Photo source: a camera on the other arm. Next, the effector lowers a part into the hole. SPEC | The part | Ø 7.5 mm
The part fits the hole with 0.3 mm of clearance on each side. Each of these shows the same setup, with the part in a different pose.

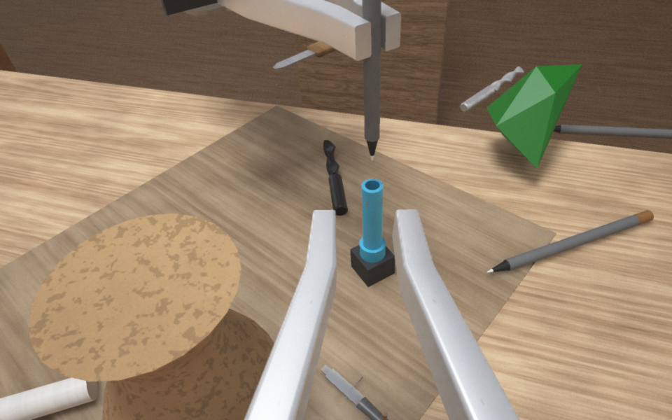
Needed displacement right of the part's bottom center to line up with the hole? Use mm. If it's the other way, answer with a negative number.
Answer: 0.0

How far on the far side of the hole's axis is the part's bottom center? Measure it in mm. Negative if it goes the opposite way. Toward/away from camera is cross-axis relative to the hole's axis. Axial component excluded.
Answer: 0.0

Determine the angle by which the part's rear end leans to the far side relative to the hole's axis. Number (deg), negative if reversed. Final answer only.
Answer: 0

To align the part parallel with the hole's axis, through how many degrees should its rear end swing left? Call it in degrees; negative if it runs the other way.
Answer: 0
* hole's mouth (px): (372, 185)

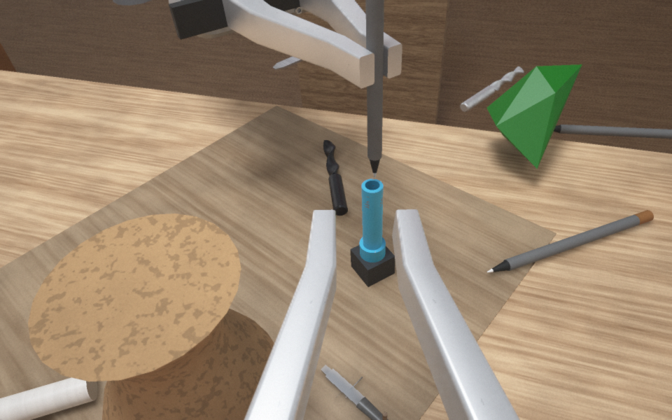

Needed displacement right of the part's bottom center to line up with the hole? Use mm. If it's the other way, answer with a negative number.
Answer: -1.3

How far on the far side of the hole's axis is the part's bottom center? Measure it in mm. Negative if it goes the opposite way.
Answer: 4.9

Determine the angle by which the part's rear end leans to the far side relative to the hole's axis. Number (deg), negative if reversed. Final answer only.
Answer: 0

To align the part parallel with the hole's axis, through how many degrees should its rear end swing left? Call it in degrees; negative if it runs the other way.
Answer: 0
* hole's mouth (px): (372, 185)

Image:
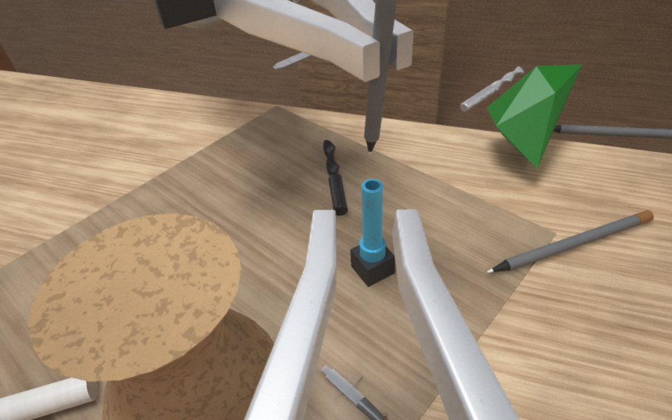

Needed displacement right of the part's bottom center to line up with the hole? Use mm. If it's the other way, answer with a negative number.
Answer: 1.2

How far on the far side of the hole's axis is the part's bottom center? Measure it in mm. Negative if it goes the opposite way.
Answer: 1.1

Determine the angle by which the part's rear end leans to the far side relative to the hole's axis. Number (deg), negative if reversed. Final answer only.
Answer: -15

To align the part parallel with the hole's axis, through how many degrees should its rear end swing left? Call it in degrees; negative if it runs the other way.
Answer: 4
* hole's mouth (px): (372, 185)

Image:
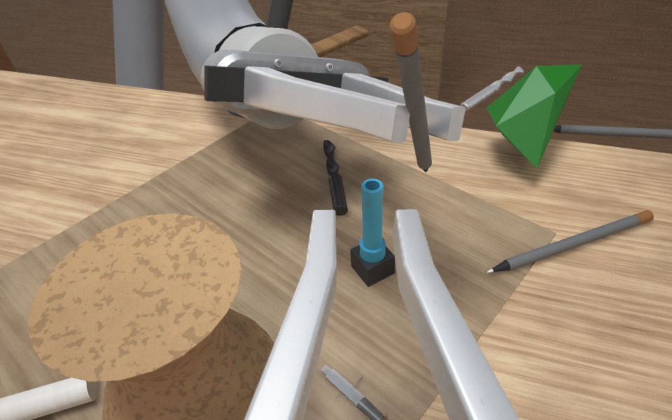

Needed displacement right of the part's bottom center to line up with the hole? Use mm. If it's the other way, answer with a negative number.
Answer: -28.3

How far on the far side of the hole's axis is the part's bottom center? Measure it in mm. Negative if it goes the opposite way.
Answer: 10.6

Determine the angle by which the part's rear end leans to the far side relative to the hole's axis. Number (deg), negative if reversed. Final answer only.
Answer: -31

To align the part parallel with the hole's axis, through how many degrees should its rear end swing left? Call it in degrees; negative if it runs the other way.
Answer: -7
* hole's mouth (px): (372, 185)

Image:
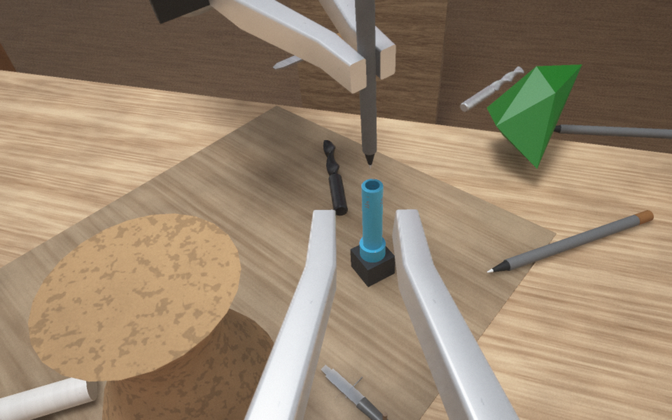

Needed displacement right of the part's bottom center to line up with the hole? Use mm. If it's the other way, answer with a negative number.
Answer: 1.1

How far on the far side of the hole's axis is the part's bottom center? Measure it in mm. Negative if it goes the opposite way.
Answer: 4.5

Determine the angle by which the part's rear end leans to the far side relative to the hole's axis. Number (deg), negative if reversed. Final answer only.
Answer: -10

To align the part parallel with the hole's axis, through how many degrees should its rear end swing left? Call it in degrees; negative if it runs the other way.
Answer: -1
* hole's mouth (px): (372, 185)
